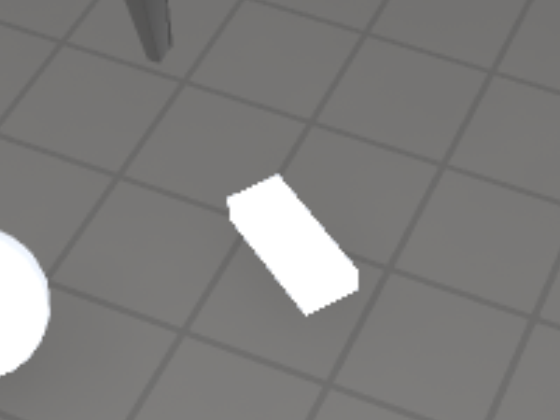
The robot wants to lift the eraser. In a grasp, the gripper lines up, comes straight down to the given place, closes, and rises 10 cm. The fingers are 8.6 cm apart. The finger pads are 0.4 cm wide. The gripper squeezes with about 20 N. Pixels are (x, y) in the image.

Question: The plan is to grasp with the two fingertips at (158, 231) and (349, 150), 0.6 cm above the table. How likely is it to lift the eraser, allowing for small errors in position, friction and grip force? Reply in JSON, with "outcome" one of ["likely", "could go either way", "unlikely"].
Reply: {"outcome": "unlikely"}
